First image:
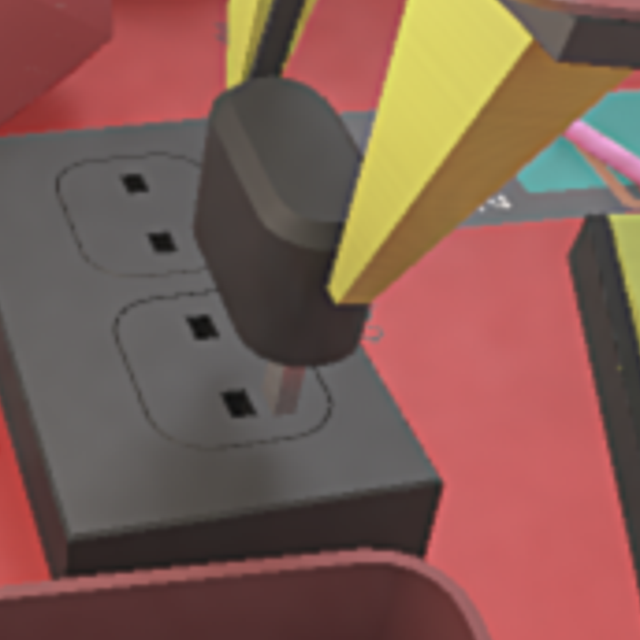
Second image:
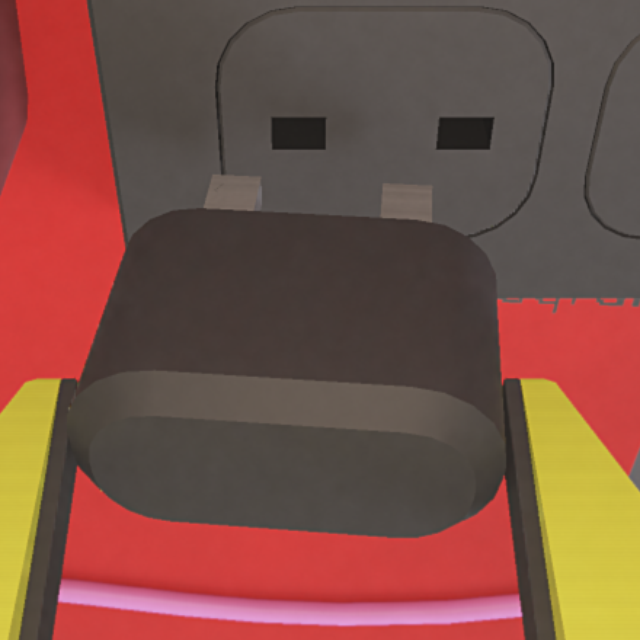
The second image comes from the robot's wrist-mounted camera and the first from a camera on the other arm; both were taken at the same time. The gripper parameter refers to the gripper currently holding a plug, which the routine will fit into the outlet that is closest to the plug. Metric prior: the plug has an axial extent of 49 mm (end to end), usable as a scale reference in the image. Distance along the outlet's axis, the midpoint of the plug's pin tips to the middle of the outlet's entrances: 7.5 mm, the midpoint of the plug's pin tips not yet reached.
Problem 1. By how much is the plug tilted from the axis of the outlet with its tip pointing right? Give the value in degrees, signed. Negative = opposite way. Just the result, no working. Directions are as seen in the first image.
-2
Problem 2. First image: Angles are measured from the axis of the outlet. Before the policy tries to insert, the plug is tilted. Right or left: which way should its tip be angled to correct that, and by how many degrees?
Right, 2 degrees
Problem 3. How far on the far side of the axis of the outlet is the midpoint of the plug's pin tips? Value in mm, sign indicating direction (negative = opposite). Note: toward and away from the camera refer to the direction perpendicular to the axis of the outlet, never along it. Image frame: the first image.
-5.7
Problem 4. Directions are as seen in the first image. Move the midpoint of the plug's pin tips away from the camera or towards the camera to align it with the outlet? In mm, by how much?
5.7 mm away
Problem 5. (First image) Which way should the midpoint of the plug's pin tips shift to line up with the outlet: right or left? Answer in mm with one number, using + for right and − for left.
-6.8
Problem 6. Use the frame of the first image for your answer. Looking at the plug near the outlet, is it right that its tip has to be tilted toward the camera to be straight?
Yes
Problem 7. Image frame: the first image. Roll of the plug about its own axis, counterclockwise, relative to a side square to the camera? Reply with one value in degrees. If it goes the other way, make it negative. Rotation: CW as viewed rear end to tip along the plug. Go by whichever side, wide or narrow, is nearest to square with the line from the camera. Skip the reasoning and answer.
26
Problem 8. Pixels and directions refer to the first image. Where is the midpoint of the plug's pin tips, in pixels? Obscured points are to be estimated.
[258, 359]
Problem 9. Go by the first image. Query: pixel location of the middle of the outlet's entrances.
[220, 364]
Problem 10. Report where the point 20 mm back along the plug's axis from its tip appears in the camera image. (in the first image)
[274, 278]
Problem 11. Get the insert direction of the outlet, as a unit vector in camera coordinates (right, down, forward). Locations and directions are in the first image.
[-0.04, 0.80, 0.60]
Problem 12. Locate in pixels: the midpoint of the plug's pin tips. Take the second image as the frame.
[321, 191]
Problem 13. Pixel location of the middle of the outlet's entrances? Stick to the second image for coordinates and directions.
[381, 133]
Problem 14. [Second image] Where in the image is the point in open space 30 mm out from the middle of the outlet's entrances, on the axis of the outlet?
[394, 276]
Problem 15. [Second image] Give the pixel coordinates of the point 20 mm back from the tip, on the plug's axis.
[307, 288]
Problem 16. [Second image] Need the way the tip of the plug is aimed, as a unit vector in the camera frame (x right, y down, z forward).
[0.09, -0.71, 0.70]
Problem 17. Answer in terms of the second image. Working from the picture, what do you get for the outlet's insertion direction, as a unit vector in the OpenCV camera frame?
[0.00, -0.71, 0.70]
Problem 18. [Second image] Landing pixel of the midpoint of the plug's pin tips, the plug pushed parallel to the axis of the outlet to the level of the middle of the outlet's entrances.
[321, 159]
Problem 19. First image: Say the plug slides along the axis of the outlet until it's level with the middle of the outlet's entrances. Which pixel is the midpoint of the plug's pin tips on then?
[253, 389]
